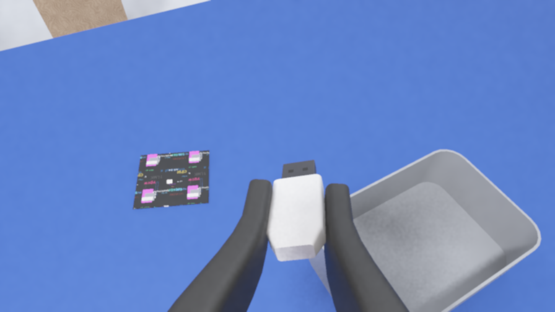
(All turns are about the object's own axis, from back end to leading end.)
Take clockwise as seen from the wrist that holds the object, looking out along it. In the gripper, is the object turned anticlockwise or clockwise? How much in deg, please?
13° anticlockwise
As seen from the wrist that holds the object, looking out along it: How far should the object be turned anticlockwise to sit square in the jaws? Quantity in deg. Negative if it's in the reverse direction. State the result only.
-13
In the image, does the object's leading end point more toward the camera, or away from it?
away
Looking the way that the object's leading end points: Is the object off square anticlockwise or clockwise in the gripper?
anticlockwise
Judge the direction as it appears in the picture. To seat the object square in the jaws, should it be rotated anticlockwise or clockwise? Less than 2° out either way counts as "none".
clockwise
